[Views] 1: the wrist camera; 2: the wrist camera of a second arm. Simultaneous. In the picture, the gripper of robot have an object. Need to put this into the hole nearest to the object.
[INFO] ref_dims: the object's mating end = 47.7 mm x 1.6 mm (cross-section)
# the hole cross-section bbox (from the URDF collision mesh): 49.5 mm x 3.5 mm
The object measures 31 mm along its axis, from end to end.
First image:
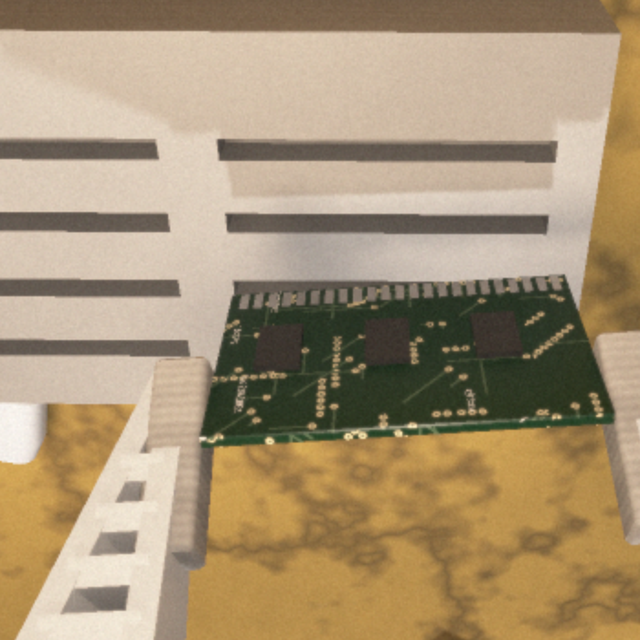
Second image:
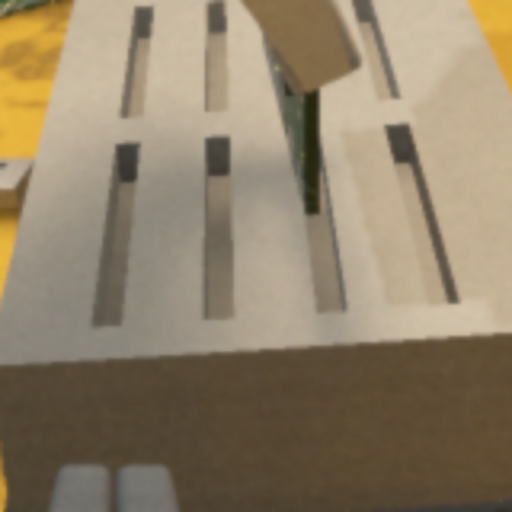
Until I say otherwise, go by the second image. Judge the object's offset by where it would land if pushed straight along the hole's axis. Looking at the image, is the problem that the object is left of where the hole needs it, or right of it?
It's left of it.

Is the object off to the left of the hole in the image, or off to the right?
It's off to the left.

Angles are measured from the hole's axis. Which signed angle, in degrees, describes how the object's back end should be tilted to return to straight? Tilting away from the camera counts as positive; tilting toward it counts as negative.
+2°

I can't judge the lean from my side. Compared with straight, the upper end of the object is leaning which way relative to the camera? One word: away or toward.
toward

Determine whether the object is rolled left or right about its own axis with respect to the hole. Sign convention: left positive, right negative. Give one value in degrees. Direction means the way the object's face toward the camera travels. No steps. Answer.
-3

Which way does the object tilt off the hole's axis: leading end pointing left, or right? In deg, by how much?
2° left

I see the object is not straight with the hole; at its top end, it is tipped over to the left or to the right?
It is tipped to the right.

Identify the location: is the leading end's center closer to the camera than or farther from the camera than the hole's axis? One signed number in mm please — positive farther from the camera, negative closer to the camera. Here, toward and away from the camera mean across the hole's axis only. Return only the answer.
-1.8

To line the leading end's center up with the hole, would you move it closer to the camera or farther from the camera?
farther
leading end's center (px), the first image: (398, 288)
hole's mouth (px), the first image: (387, 223)
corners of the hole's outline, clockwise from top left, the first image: (225, 213), (549, 215), (546, 234), (227, 232)
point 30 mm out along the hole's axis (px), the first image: (385, 345)
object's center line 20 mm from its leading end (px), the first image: (403, 375)
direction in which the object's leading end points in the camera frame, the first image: [-0.02, -0.53, 0.85]
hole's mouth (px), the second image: (318, 210)
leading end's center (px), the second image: (288, 121)
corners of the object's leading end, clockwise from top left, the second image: (263, 47), (275, 46), (319, 213), (304, 214)
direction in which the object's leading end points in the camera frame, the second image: [0.07, 0.87, 0.49]
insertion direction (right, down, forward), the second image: [0.11, 0.88, 0.46]
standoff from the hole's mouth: 13.0 mm
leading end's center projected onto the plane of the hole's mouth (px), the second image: (294, 218)
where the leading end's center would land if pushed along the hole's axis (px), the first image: (398, 241)
